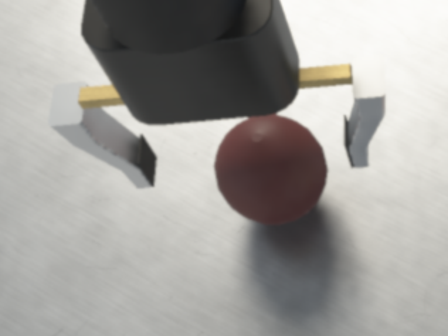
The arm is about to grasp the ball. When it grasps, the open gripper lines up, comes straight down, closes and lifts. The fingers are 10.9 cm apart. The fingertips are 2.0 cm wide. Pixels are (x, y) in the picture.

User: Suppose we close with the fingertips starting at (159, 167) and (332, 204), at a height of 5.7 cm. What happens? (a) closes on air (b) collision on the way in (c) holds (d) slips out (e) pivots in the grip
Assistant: d
